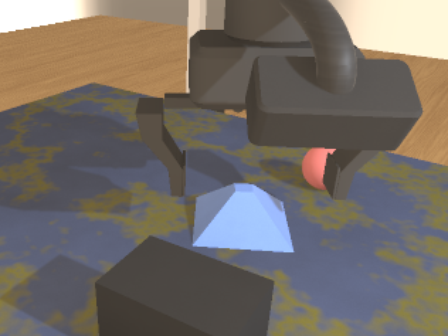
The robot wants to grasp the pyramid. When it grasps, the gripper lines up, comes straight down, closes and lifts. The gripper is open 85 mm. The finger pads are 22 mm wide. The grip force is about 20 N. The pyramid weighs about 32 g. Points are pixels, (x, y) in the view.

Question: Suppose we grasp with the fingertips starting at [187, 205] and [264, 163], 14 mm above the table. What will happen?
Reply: It slips out of the fingers as they lift.
